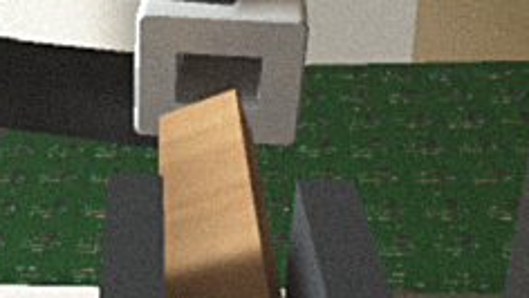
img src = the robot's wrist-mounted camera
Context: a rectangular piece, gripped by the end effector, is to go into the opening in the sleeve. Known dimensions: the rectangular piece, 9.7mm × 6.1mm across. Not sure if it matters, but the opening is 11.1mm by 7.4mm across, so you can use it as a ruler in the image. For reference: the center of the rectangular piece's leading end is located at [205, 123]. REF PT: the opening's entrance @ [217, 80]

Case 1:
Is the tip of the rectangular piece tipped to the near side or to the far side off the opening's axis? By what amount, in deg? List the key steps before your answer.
Tip at [205, 123]
30 mm back along its center line: [219, 275]
If it were straight, that would be at [186, 273]
The difference has a component of 1.8 px to the near side
At about 8.6 px/mm, that's 1.8 / 8.6 = 0.2 mm
Its tail end leans asin(0.2 / 30) = 0° that way
So: 0°
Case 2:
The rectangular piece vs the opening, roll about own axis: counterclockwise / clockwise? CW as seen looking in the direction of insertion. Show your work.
Across its tip, its midline runs from [168, 136] to [243, 110]
Matched to the opening, that would run from [165, 122] to [245, 124]
So it's rolled about 24° counterclockwise
So: counterclockwise
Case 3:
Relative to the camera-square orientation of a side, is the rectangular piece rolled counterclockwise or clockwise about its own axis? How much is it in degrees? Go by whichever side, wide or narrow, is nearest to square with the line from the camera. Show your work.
Across its tip, its midline runs from [168, 136] to [243, 110]
Square to the camera, that would run from [165, 127] to [245, 120]
So it's rolled about 16° counterclockwise
So: counterclockwise, 16°
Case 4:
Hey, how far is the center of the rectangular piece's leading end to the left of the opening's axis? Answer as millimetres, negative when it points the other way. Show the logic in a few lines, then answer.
Tip at [205, 123], opening at [217, 80]
Gap along the axis ≈ 10.2 mm
Pushed straight in, it lands at [209, 87]
Its miss has a component of 7.0 px left
Scale that way ≈ 7.69 px/mm
Offset = 7.0 / 7.69 = 0.9 mm
So: 0.9
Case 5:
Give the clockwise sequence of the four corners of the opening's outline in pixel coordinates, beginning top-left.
[176, 52], [263, 57], [258, 109], [174, 103]
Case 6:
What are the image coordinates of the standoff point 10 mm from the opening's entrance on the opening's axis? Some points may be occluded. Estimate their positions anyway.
[214, 116]
